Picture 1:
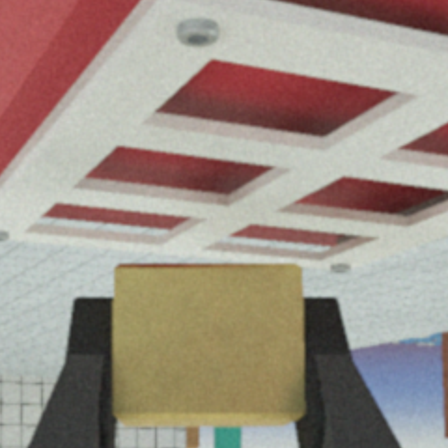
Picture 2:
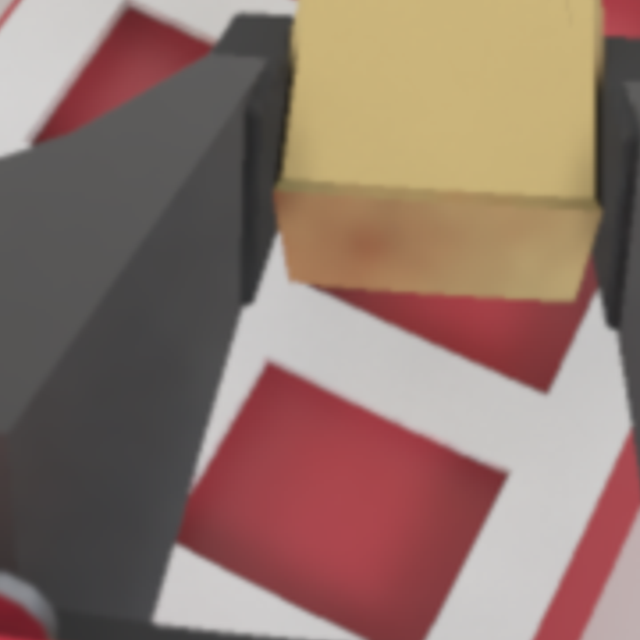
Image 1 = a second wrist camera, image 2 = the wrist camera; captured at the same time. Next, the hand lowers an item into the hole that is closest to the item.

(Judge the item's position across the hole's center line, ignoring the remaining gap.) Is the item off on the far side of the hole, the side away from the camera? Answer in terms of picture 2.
No
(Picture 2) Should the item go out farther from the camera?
Yes
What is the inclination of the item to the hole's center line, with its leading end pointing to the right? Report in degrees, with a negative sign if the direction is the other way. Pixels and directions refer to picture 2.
0.0
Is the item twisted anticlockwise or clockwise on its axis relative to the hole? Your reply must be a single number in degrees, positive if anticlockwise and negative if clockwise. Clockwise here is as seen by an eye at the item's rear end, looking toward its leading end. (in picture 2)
22.5
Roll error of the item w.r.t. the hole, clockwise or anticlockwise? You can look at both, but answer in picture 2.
anticlockwise
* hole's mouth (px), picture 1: (179, 178)
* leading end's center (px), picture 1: (205, 277)
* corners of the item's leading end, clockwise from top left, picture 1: (119, 263), (296, 263), (281, 289), (125, 289)
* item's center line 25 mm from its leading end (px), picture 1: (206, 413)
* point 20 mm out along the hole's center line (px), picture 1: (179, 284)
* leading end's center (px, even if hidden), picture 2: (437, 195)
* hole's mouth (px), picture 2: (470, 254)
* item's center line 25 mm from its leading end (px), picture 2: (444, 93)
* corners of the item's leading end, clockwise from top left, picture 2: (318, 99), (567, 115), (564, 295), (297, 278)
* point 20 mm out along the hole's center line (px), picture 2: (479, 188)
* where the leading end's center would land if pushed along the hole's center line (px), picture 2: (432, 256)
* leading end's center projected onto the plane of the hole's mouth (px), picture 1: (205, 177)
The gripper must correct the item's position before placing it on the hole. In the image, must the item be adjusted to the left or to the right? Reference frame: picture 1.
To the left
